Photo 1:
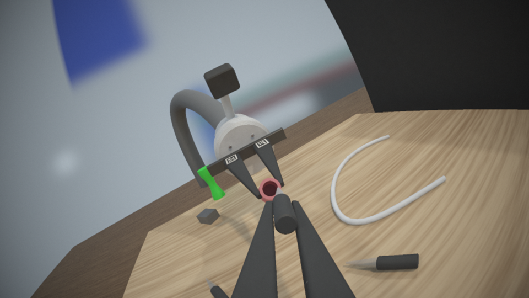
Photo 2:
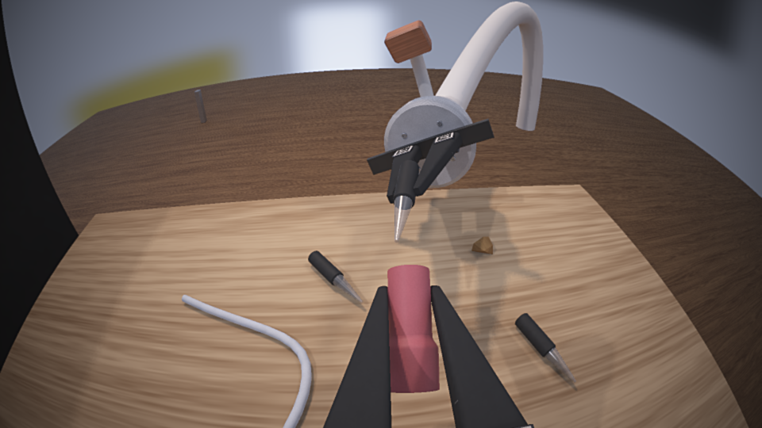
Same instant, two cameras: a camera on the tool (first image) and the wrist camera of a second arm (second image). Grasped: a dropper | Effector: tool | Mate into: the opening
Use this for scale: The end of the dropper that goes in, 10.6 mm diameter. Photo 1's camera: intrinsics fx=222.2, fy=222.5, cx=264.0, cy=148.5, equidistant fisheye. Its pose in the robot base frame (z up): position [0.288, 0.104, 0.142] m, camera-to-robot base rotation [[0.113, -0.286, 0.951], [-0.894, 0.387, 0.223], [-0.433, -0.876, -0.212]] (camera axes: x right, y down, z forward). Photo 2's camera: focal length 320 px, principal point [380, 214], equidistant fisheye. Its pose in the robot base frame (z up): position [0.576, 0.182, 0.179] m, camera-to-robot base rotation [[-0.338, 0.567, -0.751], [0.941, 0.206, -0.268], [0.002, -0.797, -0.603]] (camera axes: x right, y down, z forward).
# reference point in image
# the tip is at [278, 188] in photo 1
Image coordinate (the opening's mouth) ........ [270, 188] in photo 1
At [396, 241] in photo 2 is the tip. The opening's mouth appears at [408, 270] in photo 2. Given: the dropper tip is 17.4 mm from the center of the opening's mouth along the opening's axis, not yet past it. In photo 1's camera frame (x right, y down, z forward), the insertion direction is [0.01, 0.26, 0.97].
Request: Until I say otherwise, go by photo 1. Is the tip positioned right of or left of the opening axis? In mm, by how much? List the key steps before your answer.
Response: Tip at [278, 188], opening at [270, 188]
Gap along the axis ≈ 17.4 mm
Pushed straight in, it lands at [277, 190]
Its miss has a component of 7.3 px right
Scale that way ≈ 1.08 px/mm
Offset = 7.3 / 1.08 = 6.8 mm
So: 6.8 mm right
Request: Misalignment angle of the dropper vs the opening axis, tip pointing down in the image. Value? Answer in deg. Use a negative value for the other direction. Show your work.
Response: Tip at [278, 188]
50 mm back along its center line: [283, 212]
If it were straight, that would be at [282, 181]
The difference has a component of 30.2 px down in the image
At about 1.57 px/mm, that's 30.2 / 1.57 = 19.2 mm
Its tail end leans asin(19.2 / 50) = 23° that way, so its tip points up in the image
So: -23
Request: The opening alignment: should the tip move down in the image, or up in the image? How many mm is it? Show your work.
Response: Tip at [278, 188], opening at [270, 188]
Gap along the axis ≈ 17.4 mm
Pushed straight in, it lands at [277, 190]
Its miss has a component of 1.5 px down in the image
Scale that way ≈ 1.07 px/mm
Offset = 1.5 / 1.07 = 1.4 mm
So: 1.4 mm up
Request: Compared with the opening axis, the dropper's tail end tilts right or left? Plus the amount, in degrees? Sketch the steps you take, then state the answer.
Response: Tip at [278, 188]
50 mm back along its center line: [283, 212]
If it were straight, that would be at [282, 181]
The difference has a component of 1.3 px right
At about 1.58 px/mm, that's 1.3 / 1.58 = 0.8 mm
Its tail end leans asin(0.8 / 50) = 1° that way, so its tip points left
So: 1 deg right
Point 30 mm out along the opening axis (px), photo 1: [270, 185]
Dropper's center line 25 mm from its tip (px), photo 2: [402, 209]
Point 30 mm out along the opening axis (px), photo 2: [406, 215]
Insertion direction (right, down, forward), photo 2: [0.00, 0.89, -0.45]
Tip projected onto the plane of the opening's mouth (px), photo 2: [397, 273]
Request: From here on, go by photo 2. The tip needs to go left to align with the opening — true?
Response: No
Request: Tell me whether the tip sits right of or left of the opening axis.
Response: Left
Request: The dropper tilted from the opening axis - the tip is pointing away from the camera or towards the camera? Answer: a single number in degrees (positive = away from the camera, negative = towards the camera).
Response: -21
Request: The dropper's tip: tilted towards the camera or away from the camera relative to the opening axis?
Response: Towards
